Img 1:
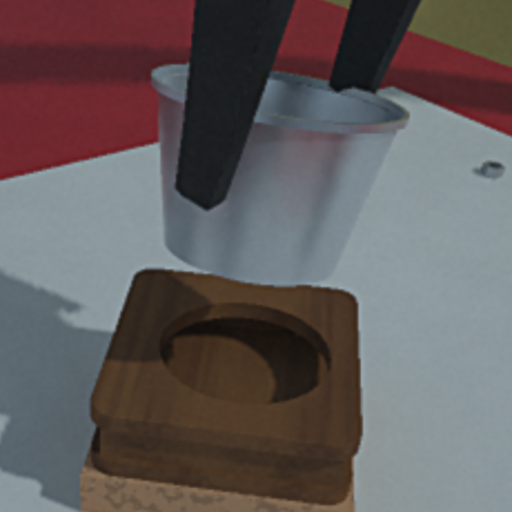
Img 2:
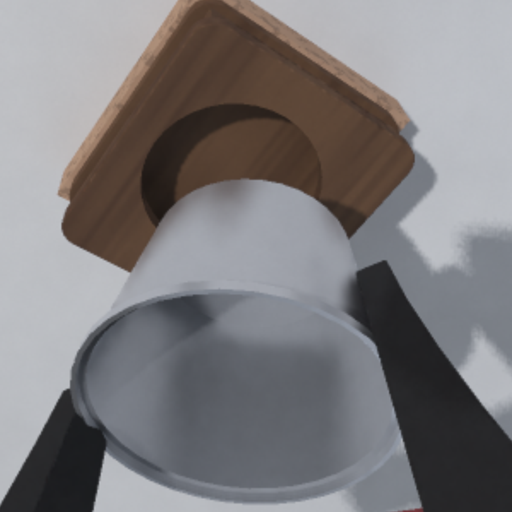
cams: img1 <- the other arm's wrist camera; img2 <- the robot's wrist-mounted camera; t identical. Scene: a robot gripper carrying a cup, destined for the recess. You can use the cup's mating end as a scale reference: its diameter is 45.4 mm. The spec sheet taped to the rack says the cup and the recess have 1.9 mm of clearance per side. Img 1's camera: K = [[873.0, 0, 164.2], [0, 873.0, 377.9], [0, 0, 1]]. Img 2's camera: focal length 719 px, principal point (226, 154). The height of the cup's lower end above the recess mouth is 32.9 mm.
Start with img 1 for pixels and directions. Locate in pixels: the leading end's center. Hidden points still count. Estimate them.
(249, 251)

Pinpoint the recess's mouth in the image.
(244, 349)

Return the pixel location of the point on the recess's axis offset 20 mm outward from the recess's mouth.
(251, 290)

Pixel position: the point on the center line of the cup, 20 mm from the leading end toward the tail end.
(263, 175)

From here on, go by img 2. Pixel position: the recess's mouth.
(231, 186)

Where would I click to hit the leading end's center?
(251, 258)

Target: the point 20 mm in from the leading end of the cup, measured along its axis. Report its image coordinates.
(244, 325)

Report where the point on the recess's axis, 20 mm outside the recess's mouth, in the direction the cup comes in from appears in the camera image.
(237, 228)

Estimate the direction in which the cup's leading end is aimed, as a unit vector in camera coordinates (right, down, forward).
[0.10, -0.57, 0.82]

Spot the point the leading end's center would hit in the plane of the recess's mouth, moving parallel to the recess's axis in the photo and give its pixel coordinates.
(240, 184)

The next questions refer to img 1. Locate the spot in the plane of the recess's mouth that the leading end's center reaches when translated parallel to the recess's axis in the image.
(238, 352)

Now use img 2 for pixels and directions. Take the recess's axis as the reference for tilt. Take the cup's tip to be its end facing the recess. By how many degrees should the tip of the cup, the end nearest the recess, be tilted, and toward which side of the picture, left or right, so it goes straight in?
10° to the left

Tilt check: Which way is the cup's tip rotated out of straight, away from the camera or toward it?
The tip is rotated 5° toward the camera.

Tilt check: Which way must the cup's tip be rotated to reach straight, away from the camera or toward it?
The tip must be rotated 5° away from the camera.

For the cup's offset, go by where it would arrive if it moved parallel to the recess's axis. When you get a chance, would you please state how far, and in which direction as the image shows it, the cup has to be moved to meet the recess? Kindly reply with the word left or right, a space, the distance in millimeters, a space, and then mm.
left 2.5 mm

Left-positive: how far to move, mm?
2.5 mm

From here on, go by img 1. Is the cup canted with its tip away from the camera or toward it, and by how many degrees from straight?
Tip toward the camera, 10°

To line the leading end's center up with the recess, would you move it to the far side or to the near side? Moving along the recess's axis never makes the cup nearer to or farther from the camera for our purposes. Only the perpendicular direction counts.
far side
